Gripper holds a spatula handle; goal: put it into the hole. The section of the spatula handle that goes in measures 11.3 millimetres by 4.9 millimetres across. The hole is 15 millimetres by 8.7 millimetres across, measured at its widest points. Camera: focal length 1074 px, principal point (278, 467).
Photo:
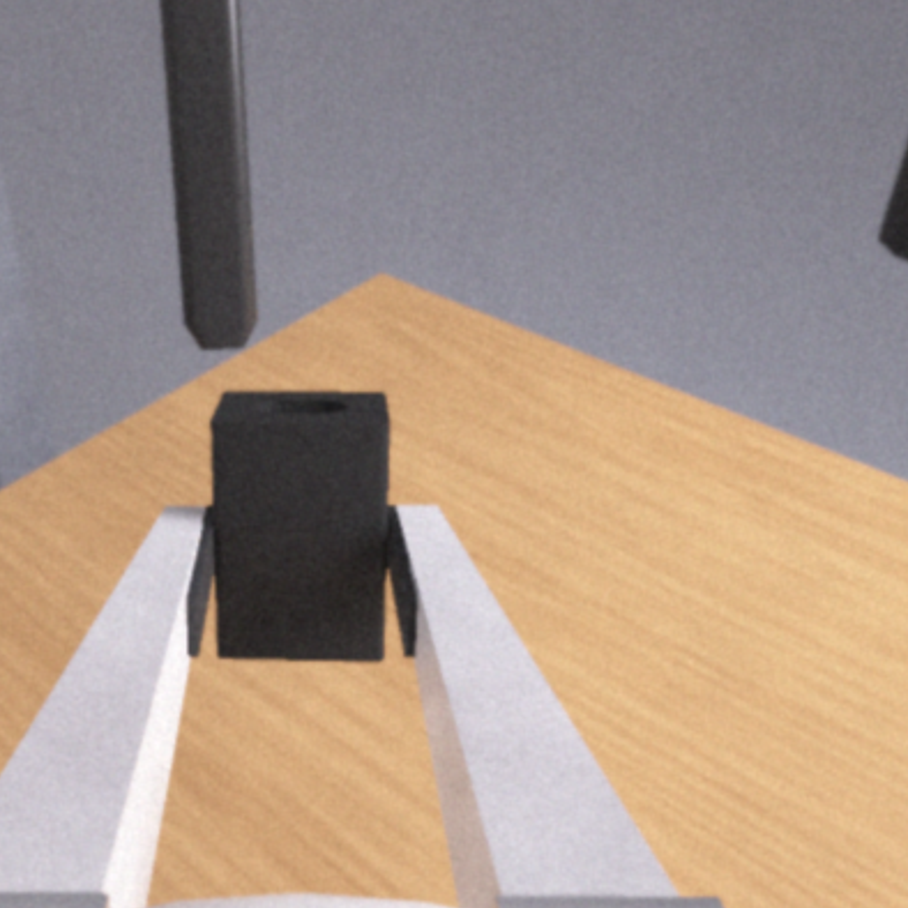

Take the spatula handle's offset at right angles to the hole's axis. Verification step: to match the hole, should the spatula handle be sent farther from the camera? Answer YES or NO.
YES
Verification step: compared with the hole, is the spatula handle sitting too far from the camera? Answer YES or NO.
NO
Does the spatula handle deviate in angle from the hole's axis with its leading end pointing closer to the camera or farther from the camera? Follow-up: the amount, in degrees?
closer, 1.8°
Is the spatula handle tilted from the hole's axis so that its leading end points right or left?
right
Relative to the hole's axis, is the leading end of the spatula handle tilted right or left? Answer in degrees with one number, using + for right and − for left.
+2.5
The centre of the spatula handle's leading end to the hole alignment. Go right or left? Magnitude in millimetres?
right, 12.4 mm
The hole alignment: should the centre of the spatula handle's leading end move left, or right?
right
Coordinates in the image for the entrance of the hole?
(302, 406)
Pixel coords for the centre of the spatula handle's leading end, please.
(222, 348)
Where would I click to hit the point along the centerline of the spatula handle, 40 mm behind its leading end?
(203, 67)
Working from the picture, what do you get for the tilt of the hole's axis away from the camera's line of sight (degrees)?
75.7°
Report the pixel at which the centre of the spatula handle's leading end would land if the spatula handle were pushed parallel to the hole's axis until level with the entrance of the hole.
(224, 420)
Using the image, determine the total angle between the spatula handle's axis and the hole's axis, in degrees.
3.1°
